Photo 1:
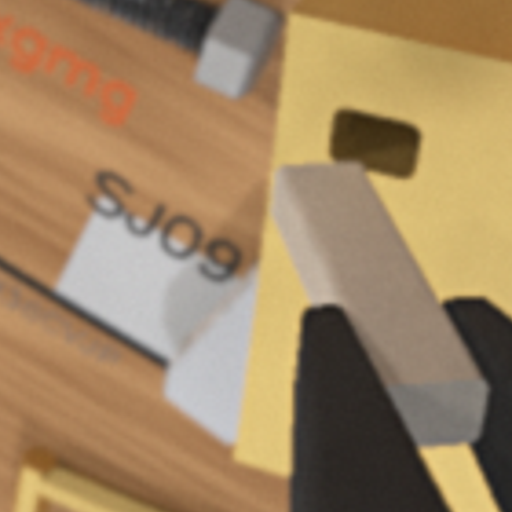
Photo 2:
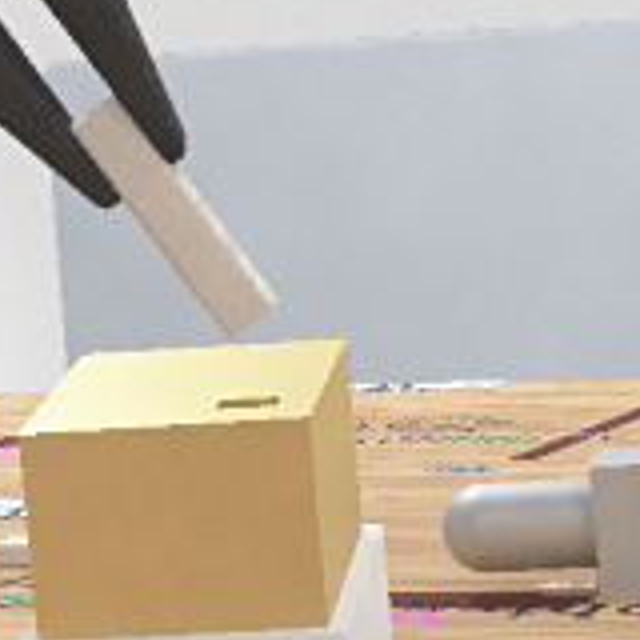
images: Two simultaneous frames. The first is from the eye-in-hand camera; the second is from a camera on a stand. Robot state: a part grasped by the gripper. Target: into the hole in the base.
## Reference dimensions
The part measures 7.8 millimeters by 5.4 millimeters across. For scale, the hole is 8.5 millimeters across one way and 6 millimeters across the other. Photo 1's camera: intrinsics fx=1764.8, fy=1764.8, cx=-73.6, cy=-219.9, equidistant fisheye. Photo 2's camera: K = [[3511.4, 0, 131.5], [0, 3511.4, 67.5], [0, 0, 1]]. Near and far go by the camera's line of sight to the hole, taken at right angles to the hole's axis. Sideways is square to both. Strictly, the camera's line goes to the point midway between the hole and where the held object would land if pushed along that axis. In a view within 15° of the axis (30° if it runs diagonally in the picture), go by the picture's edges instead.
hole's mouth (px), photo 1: (374,143)
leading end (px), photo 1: (317,191)
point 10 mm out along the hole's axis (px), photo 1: (341,197)
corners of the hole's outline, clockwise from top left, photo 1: (333,104), (423,125), (414,183), (326,161)
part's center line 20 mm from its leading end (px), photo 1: (376,308)
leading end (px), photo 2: (252,319)
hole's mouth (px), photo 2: (247,403)
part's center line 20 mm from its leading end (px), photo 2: (162,198)
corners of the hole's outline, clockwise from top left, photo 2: (218,400), (281,396), (276,405), (213,409)
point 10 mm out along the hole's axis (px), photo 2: (240,328)
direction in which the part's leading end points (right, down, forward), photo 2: [0.60, 0.79, 0.11]
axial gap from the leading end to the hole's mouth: 11.3 mm
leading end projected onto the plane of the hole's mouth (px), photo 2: (260,403)
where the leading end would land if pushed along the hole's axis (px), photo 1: (357,131)
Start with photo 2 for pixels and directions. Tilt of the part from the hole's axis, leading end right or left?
right
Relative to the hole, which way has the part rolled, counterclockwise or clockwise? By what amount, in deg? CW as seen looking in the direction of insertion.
2 deg counterclockwise
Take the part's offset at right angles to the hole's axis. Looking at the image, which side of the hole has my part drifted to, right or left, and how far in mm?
Right, 1.6 mm
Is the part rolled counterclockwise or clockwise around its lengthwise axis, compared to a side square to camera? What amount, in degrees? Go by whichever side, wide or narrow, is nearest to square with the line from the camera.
Can't tell exactly from this view: probably between 21 deg clockwise and 10 deg counterclockwise. A closer look or another angle would help.
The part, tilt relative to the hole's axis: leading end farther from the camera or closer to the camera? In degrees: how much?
3 deg farther
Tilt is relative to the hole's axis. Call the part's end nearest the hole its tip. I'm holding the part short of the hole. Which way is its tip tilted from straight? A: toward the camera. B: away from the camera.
B
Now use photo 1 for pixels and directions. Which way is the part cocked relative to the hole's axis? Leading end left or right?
left
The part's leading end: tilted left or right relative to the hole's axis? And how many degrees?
26 deg left
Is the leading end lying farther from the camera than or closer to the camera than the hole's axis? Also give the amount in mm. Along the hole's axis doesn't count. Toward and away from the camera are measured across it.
0.2 mm closer
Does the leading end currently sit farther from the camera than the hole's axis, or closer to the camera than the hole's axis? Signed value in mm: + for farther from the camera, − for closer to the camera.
-0.2
